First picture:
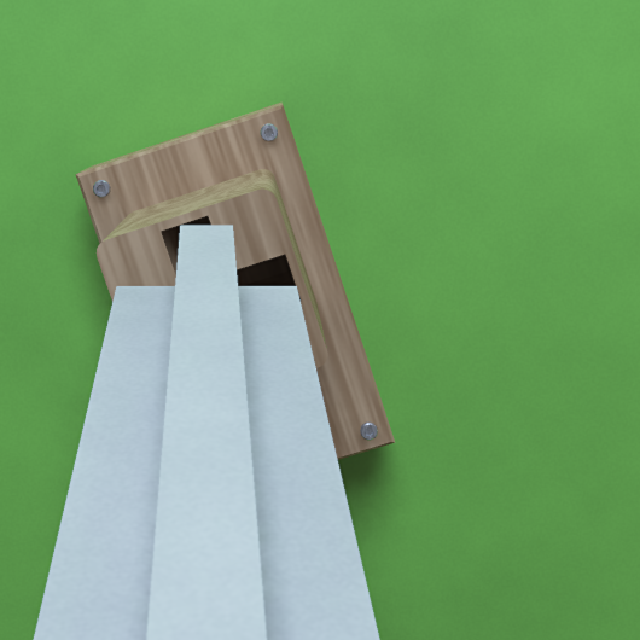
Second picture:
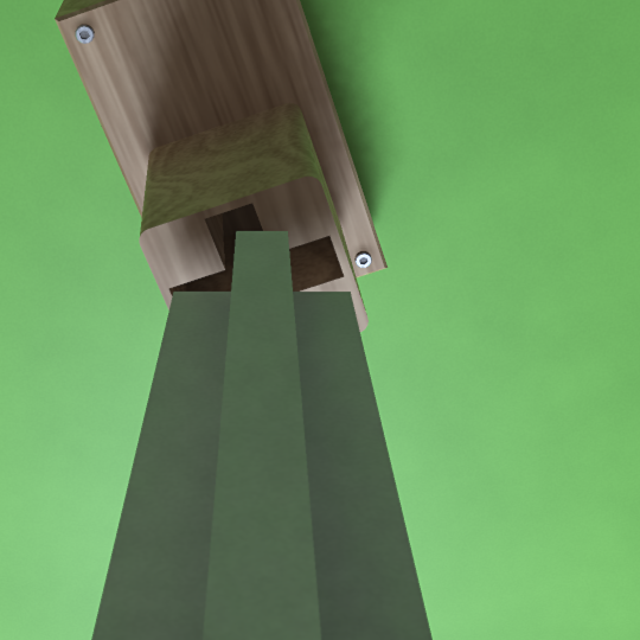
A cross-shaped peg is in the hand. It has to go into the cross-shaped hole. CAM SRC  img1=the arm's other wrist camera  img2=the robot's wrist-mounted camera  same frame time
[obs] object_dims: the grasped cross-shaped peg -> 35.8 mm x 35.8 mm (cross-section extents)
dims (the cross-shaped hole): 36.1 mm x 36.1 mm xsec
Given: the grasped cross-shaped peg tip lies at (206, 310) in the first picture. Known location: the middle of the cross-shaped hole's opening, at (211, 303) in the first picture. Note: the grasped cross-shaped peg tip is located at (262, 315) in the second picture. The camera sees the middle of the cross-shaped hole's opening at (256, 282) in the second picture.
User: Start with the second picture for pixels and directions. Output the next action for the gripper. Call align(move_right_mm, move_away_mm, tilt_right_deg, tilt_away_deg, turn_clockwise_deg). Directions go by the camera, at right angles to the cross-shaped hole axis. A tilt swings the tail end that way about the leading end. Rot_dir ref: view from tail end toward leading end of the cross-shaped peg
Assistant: align(-0.3, -1.3, 2, 9, -19)
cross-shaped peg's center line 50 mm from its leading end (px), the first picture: (206, 434)
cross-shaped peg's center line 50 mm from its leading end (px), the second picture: (262, 437)
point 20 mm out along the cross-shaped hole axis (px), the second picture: (262, 333)
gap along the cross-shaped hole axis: 11.4 mm
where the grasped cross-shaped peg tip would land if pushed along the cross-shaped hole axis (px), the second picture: (258, 287)
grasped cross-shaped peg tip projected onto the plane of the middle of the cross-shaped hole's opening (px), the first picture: (209, 298)
